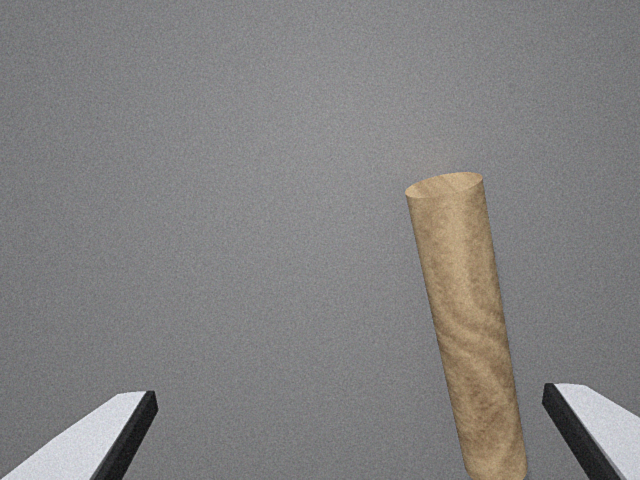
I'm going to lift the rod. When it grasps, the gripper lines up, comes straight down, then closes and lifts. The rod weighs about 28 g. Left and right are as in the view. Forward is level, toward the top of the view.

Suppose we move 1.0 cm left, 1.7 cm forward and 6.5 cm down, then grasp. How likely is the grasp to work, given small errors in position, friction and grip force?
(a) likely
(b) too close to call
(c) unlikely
c

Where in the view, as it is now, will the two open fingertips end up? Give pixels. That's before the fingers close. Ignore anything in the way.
[192, 229] and [435, 220]

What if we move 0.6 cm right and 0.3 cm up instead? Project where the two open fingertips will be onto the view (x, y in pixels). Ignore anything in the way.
[182, 410] and [581, 403]

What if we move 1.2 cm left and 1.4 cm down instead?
[132, 359] and [467, 351]

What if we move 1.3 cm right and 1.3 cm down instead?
[228, 364] and [573, 357]

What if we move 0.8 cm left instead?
[122, 398] and [504, 391]

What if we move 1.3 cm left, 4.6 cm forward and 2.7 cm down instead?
[123, 162] and [469, 147]
